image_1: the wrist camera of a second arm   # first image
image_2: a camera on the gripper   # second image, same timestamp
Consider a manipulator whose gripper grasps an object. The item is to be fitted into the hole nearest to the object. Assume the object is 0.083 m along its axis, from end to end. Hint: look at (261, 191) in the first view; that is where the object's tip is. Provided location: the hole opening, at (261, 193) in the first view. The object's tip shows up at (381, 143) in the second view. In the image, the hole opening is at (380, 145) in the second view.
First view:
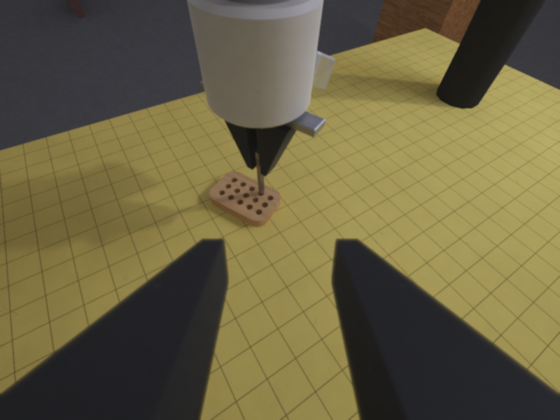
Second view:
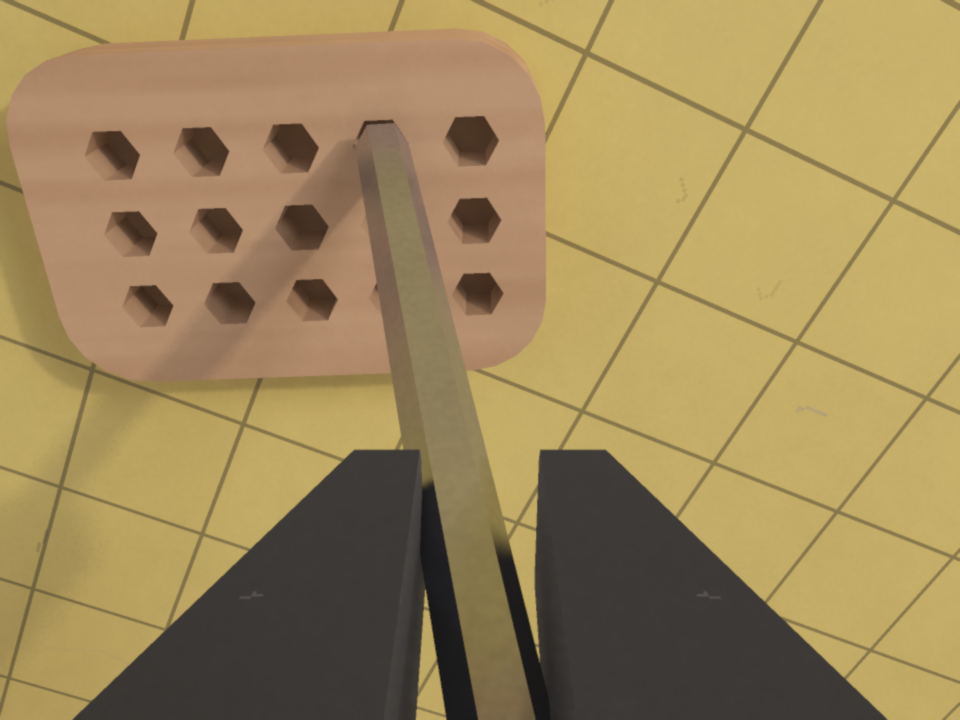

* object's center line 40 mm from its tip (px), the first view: (260, 175)
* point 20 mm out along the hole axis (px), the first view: (260, 180)
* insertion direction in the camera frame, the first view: [-0.03, 0.60, 0.80]
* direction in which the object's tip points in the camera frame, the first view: [-0.04, 0.31, 0.95]
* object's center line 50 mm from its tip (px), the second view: (441, 434)
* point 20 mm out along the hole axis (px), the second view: (361, 189)
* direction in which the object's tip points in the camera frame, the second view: [-0.18, -0.67, 0.72]
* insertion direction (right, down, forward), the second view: [0.00, -0.46, 0.89]
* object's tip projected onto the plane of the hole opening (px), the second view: (383, 139)
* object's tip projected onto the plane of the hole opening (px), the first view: (261, 193)
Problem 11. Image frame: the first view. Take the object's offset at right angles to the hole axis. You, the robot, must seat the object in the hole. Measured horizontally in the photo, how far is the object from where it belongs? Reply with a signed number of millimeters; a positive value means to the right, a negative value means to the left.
+1 mm
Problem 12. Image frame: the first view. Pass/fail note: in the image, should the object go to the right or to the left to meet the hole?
To the left
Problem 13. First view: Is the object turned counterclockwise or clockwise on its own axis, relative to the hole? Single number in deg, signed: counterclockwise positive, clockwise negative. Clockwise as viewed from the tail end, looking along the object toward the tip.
-2
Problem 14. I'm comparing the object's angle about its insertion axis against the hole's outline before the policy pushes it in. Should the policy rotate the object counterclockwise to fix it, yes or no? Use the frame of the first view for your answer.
Yes.
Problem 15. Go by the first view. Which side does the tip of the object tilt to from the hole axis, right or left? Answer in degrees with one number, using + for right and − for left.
1
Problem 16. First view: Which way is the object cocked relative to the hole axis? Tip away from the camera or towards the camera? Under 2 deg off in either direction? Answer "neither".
away
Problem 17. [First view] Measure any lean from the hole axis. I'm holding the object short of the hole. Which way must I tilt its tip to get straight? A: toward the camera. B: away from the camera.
A
